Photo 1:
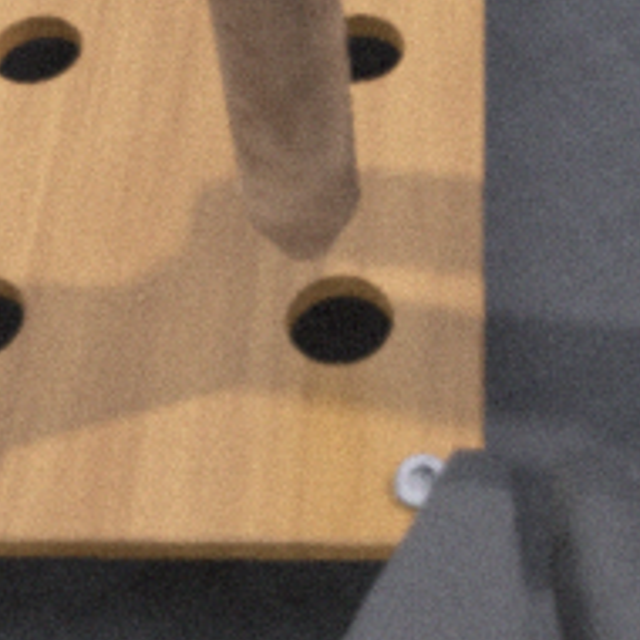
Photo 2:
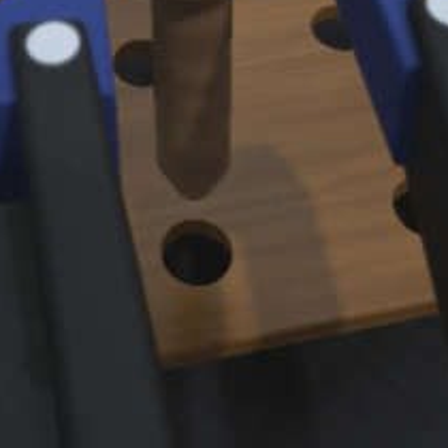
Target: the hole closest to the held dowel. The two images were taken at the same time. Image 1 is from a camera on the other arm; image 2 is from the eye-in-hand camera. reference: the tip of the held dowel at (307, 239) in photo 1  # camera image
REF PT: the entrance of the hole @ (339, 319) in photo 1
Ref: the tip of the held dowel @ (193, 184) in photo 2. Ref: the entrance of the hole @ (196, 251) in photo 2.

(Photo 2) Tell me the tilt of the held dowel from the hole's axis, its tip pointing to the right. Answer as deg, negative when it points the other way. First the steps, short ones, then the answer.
Tip at (193, 184)
30 mm back along its center line: (191, 40)
If it were straight, that would be at (191, 40)
The difference has a component of 0.0 px to the left
At about 7.56 px/mm, that's 0.0 / 7.56 = 0.0 mm
Its upper end leans asin(0.0 / 30) = 0° that way
Answer: 0
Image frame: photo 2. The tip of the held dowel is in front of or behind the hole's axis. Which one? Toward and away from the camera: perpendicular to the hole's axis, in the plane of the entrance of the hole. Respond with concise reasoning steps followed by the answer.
Photo 2: tip at (193, 184), hole at (196, 251)
Photo 1: tip at (307, 239), hole at (339, 319)
Let g be the gap along the axis, d the offset away from photo 2's camera, and s the offset to the right in photo 2
s ≈ -0.3 mm
In photo 2 it looks 8.8 mm out along the axis: 0.55 g + 0.84 d = 8.8
In photo 1 it looks -2.1 mm across the axis (right is positive): -0.92 d + 0.39 s = -2.1
Solving: g = 12.7 mm, d = 2.2 mm
Answer: Behind
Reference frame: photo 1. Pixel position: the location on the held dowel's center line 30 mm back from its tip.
(276, 11)
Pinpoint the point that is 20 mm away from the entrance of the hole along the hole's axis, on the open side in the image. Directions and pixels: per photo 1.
(324, 193)
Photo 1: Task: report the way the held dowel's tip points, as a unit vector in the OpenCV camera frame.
[0.04, 0.66, 0.75]
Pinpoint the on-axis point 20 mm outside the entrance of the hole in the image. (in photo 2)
(195, 165)
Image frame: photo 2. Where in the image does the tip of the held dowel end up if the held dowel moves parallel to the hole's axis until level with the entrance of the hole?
(194, 238)
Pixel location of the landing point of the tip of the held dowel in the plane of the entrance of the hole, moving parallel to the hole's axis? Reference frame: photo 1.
(317, 317)
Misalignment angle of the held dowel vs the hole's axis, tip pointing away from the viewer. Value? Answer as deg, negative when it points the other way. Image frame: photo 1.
0
